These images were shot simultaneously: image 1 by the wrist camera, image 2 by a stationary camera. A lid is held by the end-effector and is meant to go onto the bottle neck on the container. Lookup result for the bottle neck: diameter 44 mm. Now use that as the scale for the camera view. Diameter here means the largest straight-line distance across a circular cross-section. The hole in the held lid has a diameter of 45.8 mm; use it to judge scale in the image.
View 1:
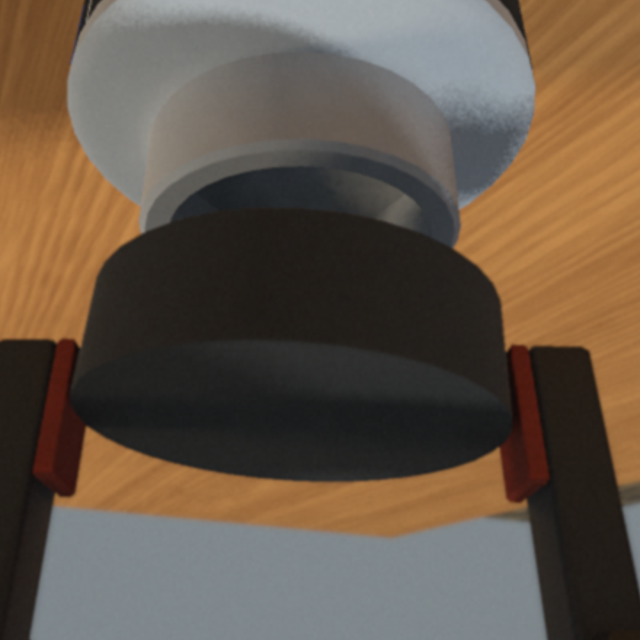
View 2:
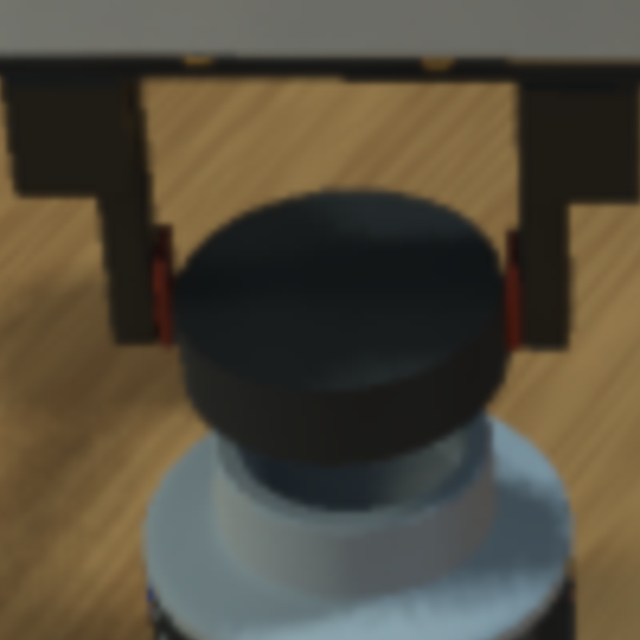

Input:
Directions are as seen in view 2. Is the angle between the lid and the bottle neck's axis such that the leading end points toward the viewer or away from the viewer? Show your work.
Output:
If it were straight, the lid would be seen about 51° from end-on
It's seen about 53° from end-on
Its back end leans 53 - 51 = 2° away from the viewer, so its leading end points toward the viewer
So: Toward
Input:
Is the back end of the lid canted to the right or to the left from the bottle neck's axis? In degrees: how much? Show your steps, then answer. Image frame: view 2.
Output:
Leading end at (347, 363)
10 mm back along its center line: (340, 310)
If it were straight, that would be at (344, 311)
The difference has a component of 3.0 px to the left
At about 6.6 px/mm, that's 3.0 / 6.6 = 0.5 mm
Its back end leans asin(0.5 / 10) = 3° that way, so its leading end points to the right
So: Left, 3 deg
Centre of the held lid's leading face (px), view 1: (296, 318)
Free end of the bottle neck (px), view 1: (299, 243)
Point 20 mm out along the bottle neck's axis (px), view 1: (298, 381)
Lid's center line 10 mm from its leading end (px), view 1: (292, 393)
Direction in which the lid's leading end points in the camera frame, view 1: [0.06, -0.86, 0.51]
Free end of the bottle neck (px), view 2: (352, 435)
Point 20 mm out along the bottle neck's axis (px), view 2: (345, 333)
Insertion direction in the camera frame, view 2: [-0.01, 0.66, 0.75]
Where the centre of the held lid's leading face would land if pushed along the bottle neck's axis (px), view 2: (351, 425)
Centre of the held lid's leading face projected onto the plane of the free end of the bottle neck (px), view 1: (297, 235)
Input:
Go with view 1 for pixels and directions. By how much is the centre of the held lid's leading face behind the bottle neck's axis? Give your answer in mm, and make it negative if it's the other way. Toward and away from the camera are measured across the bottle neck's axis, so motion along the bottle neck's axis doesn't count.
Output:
-2.3
